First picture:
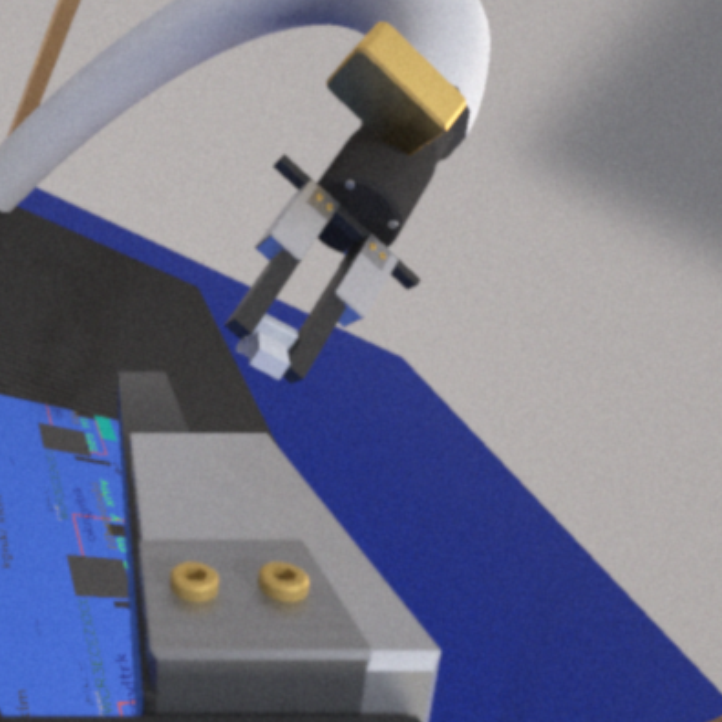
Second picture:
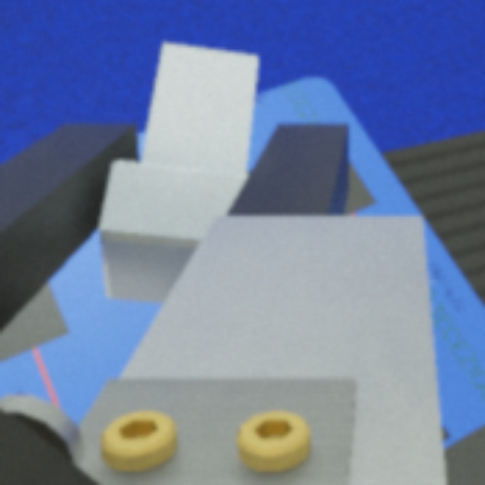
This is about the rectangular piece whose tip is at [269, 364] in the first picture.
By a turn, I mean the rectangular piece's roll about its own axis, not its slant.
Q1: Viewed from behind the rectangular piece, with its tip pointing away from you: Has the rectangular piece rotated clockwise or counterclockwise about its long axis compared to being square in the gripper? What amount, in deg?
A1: 13° clockwise
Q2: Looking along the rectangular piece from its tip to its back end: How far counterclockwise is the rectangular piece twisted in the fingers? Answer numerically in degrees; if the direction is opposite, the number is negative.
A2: 13
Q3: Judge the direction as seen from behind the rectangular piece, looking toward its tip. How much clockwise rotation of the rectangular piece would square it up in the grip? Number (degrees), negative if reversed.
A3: -13
